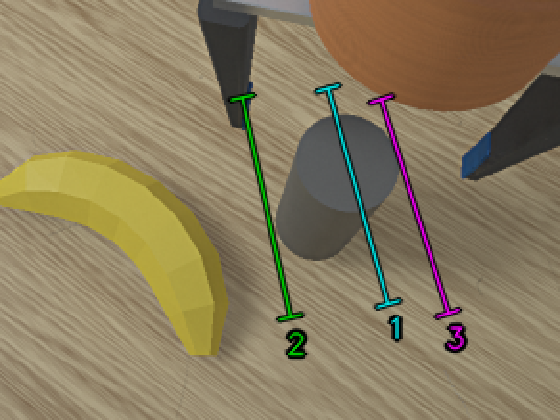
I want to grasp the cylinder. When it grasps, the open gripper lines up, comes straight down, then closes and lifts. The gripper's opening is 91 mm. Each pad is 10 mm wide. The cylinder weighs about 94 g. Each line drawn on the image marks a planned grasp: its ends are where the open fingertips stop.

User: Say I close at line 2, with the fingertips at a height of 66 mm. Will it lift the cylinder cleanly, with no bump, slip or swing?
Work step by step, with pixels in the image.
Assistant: Open fingertips: (242, 97) and (290, 317)
Way in: clear.
Between the pads: nothing. They close 6 mm to the side of it.
Answer: No.
